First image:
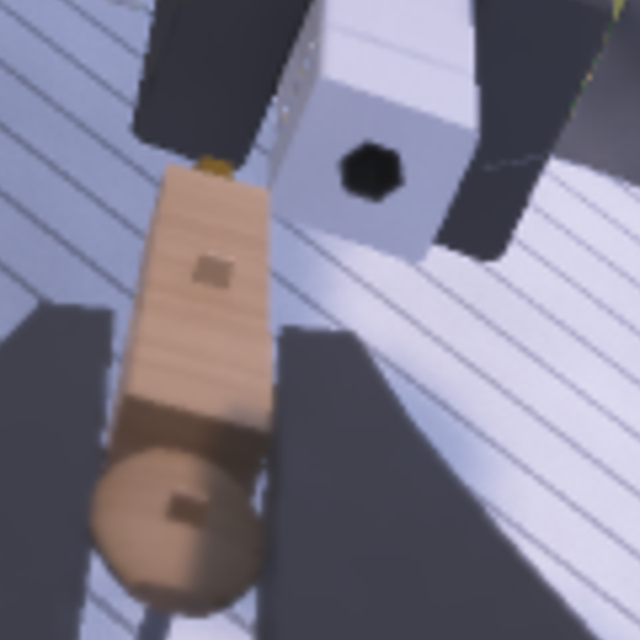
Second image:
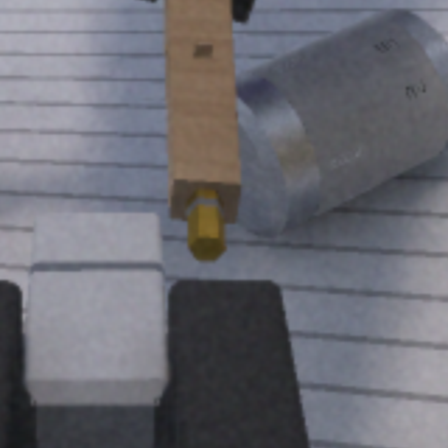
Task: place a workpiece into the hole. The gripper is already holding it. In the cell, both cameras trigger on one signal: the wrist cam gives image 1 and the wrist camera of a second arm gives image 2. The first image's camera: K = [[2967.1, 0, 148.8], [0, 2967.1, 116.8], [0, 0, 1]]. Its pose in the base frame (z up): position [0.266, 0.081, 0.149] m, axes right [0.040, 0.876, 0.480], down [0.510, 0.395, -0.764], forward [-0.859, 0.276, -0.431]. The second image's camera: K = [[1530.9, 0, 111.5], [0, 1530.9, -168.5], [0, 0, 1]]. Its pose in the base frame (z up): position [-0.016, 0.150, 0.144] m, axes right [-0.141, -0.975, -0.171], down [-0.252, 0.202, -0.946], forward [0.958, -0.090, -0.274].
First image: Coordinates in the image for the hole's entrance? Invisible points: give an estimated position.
(371, 172)

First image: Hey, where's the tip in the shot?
(210, 181)

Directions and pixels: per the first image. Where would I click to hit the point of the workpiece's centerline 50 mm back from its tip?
(180, 502)

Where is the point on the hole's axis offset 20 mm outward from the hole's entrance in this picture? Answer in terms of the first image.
(367, 327)

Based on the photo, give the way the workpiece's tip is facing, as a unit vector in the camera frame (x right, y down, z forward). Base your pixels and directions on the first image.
[0.05, -0.28, 0.96]

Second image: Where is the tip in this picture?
(207, 249)

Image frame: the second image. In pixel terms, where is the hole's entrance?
(97, 265)

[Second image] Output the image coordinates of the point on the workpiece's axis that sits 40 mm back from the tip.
(196, 8)

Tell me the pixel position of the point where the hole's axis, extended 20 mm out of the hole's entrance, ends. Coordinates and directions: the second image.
(99, 153)

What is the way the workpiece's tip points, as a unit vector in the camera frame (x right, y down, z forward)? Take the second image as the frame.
[-0.03, 0.45, -0.89]

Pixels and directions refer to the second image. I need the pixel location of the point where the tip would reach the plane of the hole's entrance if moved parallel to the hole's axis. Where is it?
(210, 282)

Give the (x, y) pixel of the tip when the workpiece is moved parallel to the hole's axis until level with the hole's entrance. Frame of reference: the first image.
(215, 144)

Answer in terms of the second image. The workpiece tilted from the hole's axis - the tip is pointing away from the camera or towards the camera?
away

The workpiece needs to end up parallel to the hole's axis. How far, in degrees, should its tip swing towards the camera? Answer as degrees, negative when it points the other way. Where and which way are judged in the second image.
10

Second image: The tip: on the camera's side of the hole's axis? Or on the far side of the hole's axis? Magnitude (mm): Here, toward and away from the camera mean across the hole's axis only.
far side, 2.3 mm

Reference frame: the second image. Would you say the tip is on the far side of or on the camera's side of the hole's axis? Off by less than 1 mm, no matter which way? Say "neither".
far side

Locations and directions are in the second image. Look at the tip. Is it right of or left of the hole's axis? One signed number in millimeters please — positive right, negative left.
9.9

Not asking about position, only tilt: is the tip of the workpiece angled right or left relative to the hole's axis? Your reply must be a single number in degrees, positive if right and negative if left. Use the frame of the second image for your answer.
-2

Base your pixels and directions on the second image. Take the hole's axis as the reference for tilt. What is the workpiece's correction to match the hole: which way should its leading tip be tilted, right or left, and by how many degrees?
Right, 2 degrees
